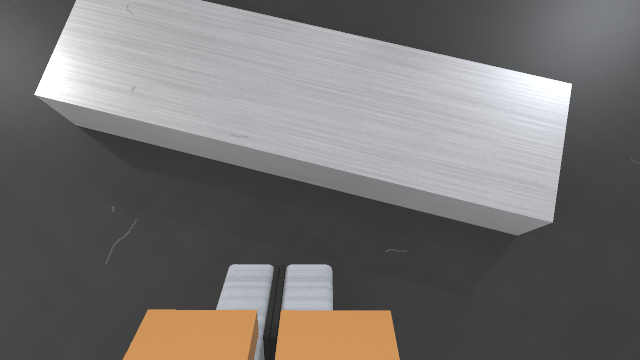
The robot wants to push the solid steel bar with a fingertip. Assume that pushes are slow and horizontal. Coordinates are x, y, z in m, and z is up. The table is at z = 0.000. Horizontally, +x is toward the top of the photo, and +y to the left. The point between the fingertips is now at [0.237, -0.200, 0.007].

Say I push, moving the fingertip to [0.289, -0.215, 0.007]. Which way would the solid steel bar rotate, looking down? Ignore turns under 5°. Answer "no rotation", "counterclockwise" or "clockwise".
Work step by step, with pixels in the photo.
The push goes from [281, 293] to [339, 104].
In the photo, it goes mostly up.
The center of mass is at [304, 106].
The push's line passes right of the center of mass.
Pushing up, right of the center of mass, turns it counterclockwise.
Answer: counterclockwise

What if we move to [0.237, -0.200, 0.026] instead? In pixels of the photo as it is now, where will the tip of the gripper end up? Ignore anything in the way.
[273, 291]

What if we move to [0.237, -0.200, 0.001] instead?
[283, 294]

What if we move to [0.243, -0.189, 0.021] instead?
[227, 265]
